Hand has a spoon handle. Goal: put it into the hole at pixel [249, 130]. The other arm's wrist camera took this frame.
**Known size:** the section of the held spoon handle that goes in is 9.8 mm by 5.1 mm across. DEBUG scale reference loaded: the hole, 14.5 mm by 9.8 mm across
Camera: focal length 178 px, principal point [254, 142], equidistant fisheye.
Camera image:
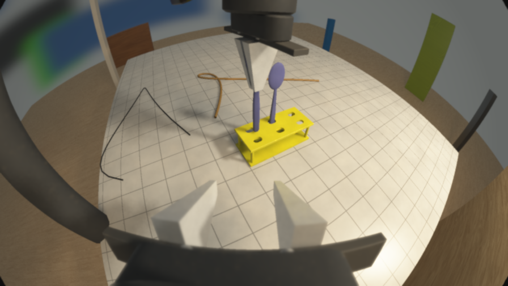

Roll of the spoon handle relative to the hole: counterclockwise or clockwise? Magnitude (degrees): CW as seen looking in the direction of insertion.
Hard to tell from this view: probably between 47° clockwise and 6° counterclockwise. A closer look or another angle would help.
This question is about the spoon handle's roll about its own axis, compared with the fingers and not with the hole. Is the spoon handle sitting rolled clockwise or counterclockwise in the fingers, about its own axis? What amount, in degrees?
Can't tell exactly from this view: somewhere between 48° clockwise and 5° counterclockwise. A closer look or another angle would help.
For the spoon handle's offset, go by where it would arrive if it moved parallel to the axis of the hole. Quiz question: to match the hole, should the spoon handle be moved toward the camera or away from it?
Away from it
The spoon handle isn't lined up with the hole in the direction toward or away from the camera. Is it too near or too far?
Too near
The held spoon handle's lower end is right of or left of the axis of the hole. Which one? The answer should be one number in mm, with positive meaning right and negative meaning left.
9.6
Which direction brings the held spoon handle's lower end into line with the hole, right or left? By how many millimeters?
9.6 mm left
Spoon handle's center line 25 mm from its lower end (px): [256, 118]
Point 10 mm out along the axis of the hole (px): [249, 125]
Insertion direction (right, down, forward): [-0.02, 0.67, 0.74]
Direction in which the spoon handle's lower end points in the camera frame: [0.00, 0.65, 0.76]
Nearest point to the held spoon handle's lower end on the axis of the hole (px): [249, 128]
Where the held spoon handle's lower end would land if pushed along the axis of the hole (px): [256, 133]
